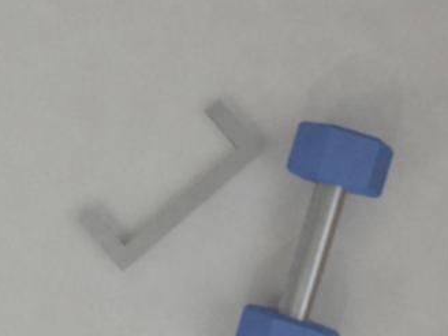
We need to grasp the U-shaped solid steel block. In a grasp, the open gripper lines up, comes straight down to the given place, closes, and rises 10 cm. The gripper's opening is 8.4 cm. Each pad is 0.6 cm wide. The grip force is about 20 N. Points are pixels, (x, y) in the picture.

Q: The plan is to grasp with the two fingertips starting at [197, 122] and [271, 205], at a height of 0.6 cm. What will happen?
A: It's held firmly, and lifts cleanly.
